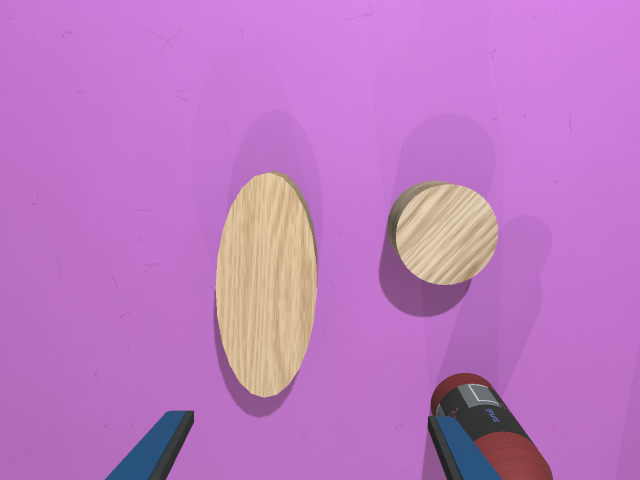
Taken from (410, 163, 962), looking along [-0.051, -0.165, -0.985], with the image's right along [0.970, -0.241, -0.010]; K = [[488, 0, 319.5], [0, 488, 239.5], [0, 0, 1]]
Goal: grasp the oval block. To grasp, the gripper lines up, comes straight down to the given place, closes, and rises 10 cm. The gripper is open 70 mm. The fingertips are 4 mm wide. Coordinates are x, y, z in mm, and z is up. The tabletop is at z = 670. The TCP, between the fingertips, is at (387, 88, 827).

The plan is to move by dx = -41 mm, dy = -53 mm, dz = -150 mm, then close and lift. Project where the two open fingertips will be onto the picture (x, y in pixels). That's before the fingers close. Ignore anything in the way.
(218, 378) and (330, 381)

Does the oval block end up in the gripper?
No
